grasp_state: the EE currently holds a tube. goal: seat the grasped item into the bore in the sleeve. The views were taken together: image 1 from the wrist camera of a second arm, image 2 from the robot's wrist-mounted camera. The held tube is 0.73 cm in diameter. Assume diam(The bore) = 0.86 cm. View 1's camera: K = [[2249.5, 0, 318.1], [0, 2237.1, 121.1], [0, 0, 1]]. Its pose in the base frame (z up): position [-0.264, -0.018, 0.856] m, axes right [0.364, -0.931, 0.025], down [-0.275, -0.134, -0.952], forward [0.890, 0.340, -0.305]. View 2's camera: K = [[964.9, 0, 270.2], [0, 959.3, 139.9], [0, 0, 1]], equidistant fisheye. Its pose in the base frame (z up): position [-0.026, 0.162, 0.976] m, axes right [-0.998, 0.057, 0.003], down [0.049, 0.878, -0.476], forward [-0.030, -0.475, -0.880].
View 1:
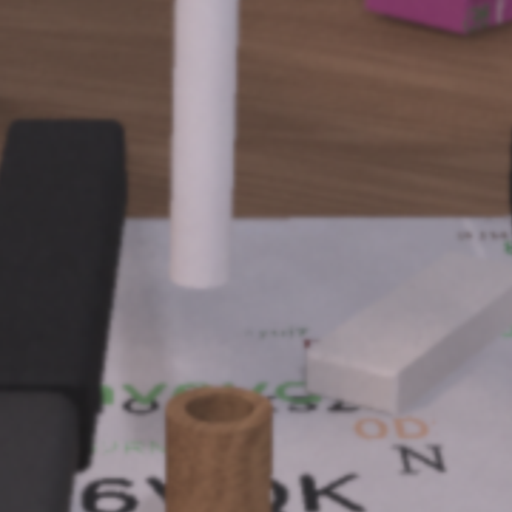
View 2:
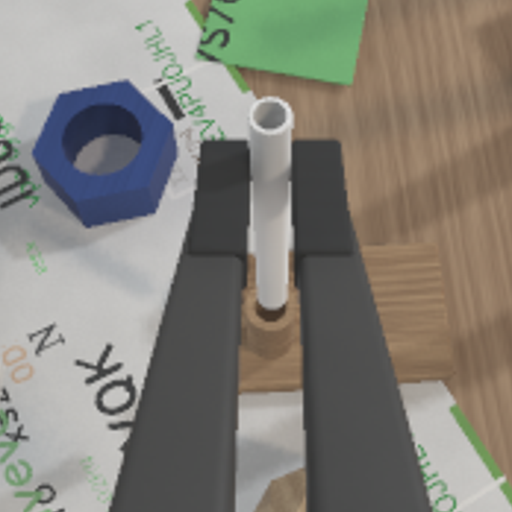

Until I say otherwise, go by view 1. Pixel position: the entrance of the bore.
[219, 408]
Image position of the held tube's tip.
[199, 276]
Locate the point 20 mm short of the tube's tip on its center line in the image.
[203, 120]
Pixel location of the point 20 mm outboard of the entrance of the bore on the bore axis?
[221, 257]
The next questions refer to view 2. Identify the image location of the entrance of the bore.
[270, 306]
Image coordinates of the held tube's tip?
[272, 295]
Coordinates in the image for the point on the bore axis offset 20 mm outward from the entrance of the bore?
[271, 280]
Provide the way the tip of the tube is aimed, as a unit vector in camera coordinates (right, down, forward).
[0.01, 0.49, 0.87]
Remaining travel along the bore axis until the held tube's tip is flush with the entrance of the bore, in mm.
17.0 mm
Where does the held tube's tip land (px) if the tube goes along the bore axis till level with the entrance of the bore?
[271, 316]
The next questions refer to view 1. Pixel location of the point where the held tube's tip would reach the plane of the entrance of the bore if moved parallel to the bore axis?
[198, 404]
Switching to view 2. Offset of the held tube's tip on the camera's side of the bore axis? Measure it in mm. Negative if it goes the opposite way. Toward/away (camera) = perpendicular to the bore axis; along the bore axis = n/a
2.7
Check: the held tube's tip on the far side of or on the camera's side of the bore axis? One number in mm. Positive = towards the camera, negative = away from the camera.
2.7
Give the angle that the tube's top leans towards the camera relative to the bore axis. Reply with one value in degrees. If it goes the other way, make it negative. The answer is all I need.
-0.7
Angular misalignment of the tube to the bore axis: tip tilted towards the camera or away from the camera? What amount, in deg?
0.7° towards
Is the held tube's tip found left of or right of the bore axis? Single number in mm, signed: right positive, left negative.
0.3
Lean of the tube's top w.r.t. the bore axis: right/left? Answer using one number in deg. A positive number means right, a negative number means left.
-0.5
